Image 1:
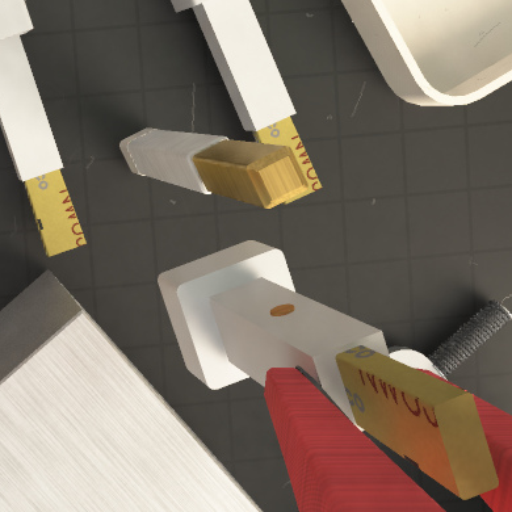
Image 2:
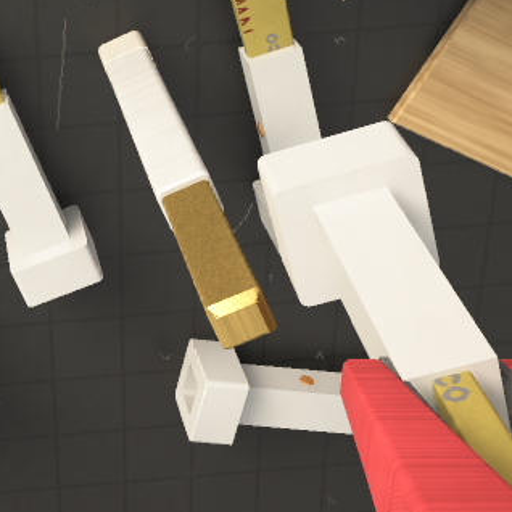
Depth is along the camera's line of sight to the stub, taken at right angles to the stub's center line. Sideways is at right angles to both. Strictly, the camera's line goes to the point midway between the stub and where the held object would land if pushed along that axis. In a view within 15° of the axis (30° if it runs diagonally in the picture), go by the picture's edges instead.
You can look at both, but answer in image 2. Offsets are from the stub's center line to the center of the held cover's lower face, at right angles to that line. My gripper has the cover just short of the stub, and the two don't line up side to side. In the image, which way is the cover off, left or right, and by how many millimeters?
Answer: Right, 21.5 mm
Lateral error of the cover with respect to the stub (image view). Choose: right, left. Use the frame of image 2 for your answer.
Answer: Right
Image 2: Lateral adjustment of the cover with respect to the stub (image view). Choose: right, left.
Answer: Left
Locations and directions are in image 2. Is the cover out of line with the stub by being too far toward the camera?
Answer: Yes
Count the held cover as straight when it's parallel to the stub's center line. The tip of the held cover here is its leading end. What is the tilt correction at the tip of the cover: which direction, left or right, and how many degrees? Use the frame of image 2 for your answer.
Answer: Left, 2.6°
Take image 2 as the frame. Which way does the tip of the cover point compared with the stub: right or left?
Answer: Right
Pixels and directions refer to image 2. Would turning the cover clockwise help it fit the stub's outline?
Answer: No.
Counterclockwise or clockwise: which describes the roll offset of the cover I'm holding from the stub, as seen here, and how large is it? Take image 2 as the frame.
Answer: Clockwise, 7.2°.
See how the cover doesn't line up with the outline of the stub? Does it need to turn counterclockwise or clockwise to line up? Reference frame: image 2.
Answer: counterclockwise
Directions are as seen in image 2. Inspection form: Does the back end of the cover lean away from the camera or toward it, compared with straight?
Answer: The back end leans 2.2° toward the camera.
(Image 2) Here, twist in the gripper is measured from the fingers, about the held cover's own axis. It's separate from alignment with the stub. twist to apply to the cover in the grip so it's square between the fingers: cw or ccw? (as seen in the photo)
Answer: cw
